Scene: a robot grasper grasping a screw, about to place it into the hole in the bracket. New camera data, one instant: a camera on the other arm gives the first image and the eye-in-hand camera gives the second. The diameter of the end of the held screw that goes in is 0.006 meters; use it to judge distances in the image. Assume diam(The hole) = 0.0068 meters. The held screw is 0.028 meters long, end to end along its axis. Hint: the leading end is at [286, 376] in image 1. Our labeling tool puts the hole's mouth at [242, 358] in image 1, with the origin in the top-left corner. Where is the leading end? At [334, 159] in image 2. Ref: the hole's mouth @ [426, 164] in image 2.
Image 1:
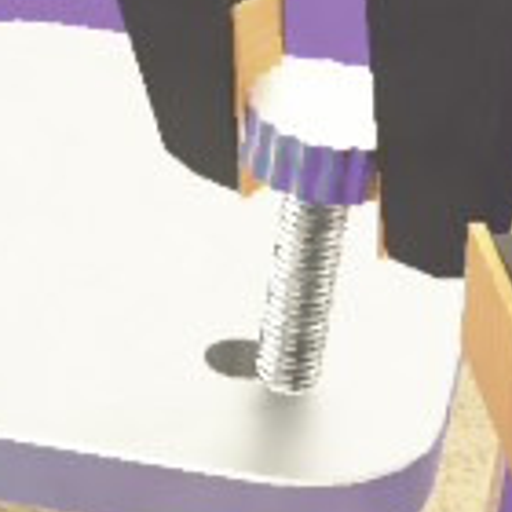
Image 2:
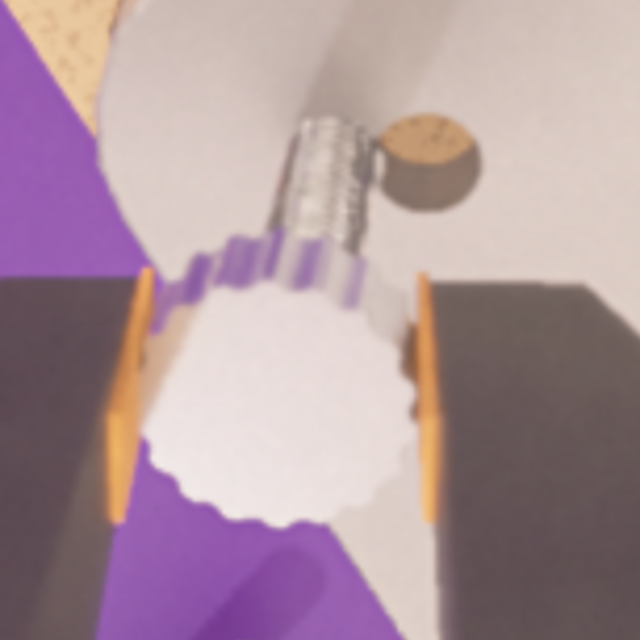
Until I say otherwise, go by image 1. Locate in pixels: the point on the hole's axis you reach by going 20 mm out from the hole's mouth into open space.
[260, 161]

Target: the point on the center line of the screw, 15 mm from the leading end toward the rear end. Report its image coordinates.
[311, 232]

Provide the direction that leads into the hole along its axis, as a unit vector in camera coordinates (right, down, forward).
[-0.02, 0.86, 0.50]

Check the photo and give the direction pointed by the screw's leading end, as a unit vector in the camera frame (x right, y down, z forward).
[-0.07, 0.84, 0.54]

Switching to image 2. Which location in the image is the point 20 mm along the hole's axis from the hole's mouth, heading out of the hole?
[423, 334]

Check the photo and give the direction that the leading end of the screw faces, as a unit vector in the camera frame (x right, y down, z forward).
[0.10, -0.49, 0.86]

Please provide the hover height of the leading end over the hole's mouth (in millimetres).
1.0

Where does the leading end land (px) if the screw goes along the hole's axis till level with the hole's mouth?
[334, 151]

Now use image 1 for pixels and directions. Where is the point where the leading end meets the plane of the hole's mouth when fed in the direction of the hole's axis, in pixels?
[285, 386]

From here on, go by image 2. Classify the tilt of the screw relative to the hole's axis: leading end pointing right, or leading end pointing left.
right

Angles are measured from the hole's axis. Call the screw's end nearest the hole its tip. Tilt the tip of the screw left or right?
Left

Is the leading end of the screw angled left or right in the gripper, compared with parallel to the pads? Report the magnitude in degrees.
6° right

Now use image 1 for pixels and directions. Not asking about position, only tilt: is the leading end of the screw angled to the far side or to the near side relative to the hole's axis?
far side
